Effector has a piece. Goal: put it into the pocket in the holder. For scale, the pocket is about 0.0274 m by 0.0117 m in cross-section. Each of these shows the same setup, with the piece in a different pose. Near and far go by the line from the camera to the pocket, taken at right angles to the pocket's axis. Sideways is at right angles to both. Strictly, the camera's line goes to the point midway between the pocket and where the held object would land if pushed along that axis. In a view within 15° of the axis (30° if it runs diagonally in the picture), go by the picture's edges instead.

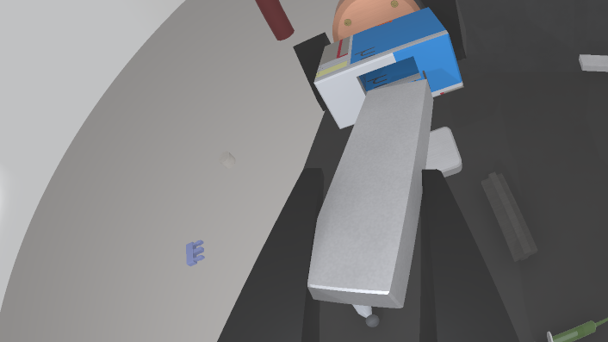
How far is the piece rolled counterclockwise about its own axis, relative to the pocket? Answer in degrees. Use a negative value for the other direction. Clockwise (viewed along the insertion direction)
-1
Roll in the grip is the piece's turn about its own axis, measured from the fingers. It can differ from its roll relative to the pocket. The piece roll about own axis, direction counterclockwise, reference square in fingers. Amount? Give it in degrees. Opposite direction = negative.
22
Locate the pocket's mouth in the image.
(389, 77)
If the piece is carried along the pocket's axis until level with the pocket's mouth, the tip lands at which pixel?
(397, 80)

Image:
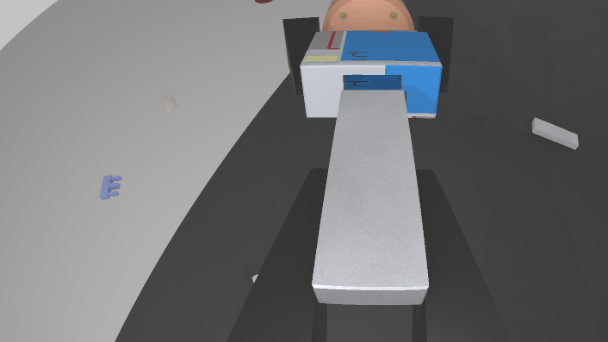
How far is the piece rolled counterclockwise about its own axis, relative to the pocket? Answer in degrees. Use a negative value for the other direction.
0
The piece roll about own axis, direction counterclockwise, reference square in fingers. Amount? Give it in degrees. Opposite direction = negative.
0
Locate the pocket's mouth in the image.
(372, 86)
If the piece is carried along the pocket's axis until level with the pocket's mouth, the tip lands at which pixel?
(372, 86)

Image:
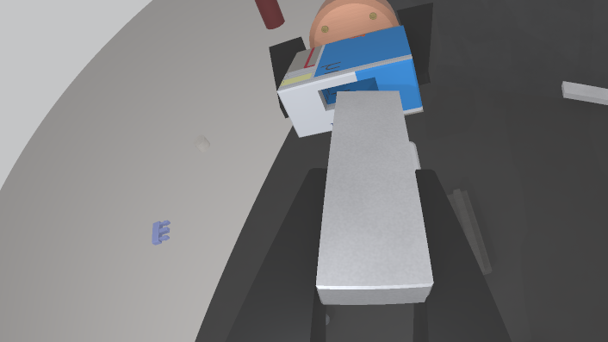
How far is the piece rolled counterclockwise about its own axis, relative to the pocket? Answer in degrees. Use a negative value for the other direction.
-15
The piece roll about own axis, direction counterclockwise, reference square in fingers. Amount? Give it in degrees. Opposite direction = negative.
0
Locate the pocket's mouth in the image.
(349, 94)
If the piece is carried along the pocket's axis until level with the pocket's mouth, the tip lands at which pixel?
(368, 89)

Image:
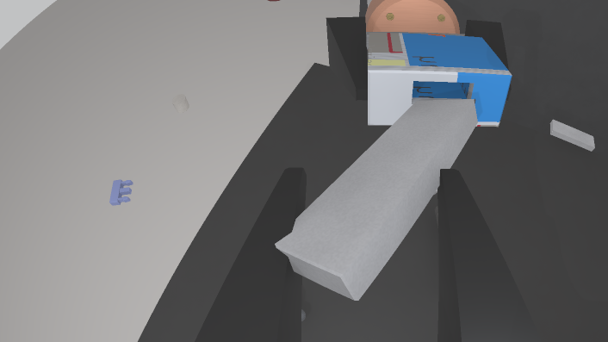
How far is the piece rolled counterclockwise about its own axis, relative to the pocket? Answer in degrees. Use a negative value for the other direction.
21
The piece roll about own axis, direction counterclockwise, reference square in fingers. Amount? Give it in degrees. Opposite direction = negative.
21
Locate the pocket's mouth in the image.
(442, 93)
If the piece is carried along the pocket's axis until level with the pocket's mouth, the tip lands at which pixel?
(442, 97)

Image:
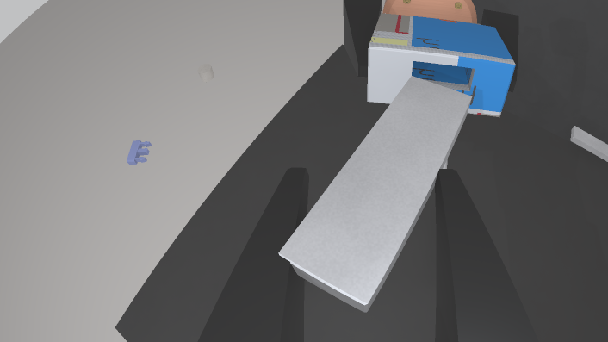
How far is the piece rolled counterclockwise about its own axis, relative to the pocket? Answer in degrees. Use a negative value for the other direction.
-1
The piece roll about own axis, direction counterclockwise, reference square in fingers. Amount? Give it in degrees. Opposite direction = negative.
-1
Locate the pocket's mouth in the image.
(442, 76)
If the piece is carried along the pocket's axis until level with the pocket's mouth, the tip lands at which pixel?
(438, 80)

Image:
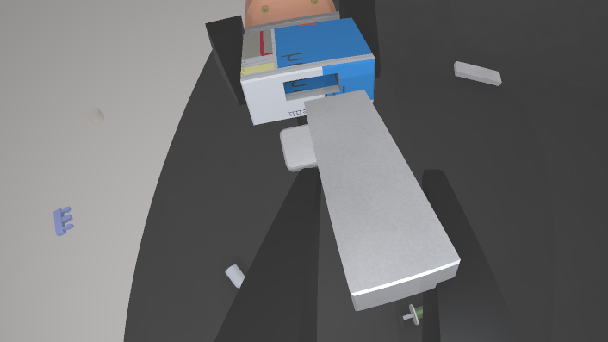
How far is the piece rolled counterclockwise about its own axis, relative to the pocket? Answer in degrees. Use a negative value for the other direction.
2
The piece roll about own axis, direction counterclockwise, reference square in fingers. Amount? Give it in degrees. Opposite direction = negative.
4
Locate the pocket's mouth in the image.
(312, 86)
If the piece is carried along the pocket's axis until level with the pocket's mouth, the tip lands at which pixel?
(326, 77)

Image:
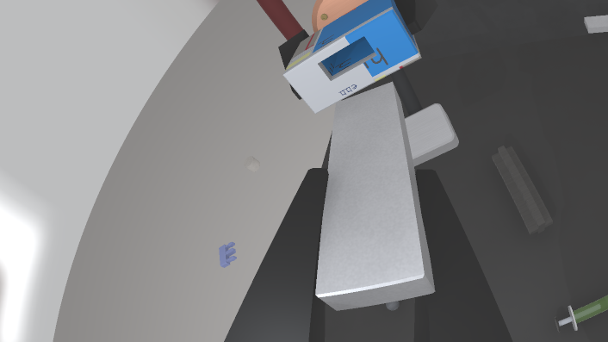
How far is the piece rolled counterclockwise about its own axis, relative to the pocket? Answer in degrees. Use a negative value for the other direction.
-9
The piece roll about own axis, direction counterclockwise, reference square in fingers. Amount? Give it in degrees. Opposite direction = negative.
23
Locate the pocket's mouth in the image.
(346, 59)
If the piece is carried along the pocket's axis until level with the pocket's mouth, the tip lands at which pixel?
(369, 74)

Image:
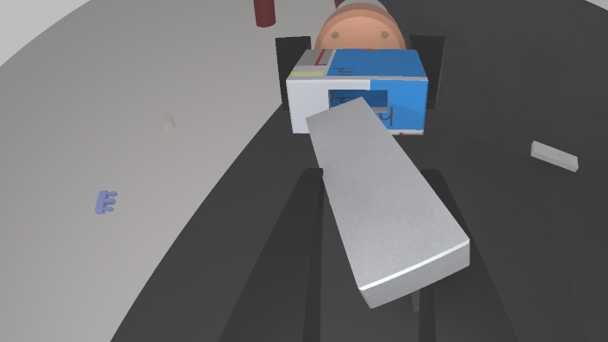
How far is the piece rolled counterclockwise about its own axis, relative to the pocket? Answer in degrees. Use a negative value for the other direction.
14
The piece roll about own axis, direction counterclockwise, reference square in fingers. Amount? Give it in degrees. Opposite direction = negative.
15
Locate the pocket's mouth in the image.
(358, 101)
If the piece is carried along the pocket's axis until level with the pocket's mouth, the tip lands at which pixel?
(339, 106)
